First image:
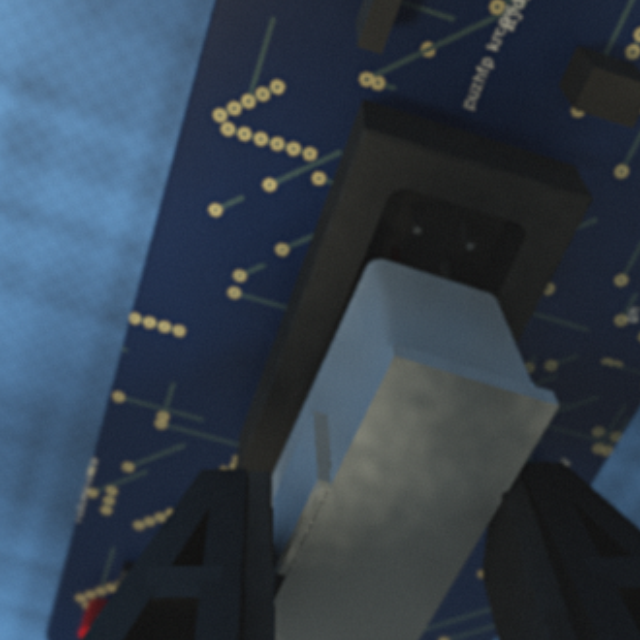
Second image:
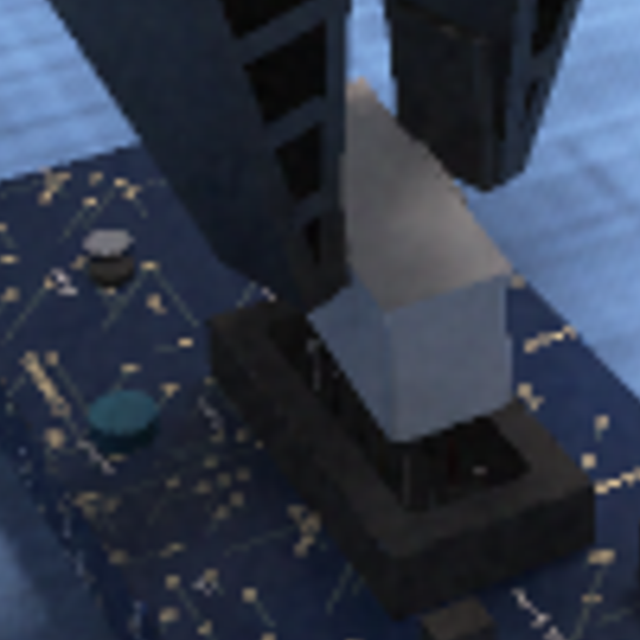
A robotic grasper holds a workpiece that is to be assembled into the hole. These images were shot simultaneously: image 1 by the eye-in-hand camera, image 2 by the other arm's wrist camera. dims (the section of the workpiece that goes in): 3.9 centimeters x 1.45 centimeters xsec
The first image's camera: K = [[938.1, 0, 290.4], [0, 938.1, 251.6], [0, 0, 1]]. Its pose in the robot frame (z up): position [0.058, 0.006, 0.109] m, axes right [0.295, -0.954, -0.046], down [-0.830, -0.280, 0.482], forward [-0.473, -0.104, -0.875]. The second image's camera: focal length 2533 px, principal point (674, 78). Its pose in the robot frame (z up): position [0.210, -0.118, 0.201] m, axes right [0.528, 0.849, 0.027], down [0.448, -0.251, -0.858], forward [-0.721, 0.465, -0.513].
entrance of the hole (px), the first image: (395, 355)
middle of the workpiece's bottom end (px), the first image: (365, 422)
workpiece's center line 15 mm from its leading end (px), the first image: (378, 517)
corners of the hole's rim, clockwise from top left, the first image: (392, 184), (531, 226), (397, 497), (280, 465)
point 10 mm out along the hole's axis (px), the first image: (400, 411)
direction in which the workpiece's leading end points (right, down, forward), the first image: [-0.02, -0.45, 0.89]
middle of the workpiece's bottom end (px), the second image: (382, 324)
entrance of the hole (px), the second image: (392, 395)
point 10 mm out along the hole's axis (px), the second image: (389, 324)
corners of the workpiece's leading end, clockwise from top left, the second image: (260, 248), (372, 213), (513, 405), (393, 448)
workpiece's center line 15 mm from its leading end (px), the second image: (375, 221)
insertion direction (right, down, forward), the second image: [-0.03, 0.86, 0.51]
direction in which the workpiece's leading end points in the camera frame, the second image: [-0.01, 0.82, 0.57]
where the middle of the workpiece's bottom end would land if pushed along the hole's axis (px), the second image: (383, 364)
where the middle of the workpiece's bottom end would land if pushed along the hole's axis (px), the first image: (364, 390)
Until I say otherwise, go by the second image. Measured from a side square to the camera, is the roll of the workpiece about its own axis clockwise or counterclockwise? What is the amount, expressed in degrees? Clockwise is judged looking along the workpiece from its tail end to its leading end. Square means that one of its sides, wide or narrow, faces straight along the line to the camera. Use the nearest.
counterclockwise, 21.0°
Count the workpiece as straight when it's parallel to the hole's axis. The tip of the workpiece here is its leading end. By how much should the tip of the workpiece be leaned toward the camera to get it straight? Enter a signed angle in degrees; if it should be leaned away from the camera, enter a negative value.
3.8°
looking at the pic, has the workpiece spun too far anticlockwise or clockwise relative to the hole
clockwise
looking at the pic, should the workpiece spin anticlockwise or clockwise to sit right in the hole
anticlockwise
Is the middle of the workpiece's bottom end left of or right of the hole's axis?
left
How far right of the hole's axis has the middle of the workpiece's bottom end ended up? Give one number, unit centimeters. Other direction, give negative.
-0.08
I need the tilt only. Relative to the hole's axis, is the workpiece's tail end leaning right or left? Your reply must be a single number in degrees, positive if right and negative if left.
-1.3
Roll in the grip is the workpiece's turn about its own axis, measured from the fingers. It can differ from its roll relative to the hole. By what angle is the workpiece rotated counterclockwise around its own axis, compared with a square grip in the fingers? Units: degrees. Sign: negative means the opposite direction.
-20.7
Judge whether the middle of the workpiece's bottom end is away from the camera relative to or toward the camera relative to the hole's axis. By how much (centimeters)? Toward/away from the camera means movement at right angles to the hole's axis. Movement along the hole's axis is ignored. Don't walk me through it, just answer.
away, 0.59 cm
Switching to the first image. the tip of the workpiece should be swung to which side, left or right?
right
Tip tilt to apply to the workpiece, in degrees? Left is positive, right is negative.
-3.7°
